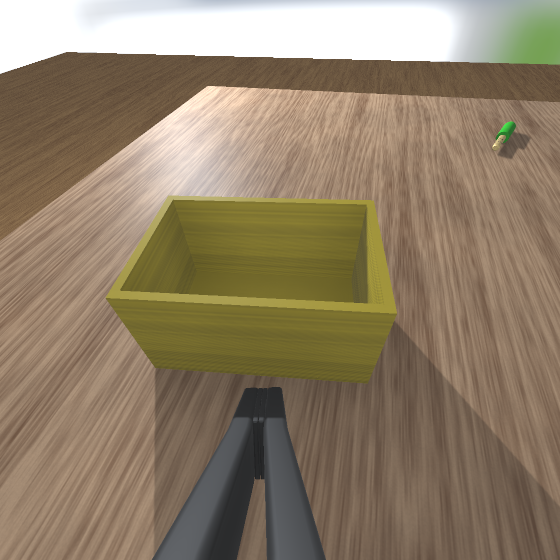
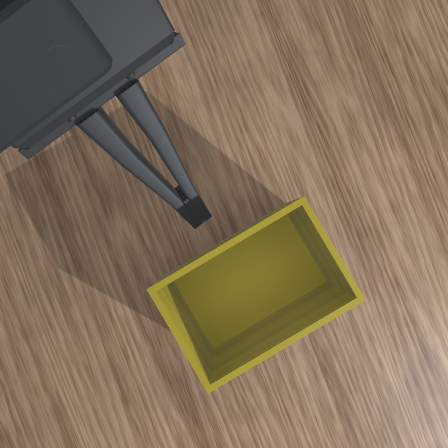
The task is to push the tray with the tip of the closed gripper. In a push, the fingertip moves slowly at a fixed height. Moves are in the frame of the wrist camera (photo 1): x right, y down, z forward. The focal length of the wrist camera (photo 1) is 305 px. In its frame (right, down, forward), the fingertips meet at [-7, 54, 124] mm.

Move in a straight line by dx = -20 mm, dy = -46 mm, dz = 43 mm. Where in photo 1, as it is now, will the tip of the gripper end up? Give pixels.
[232, 294]

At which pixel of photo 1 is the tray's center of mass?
[264, 291]

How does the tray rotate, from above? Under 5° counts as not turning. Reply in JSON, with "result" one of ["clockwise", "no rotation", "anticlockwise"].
{"result": "clockwise"}
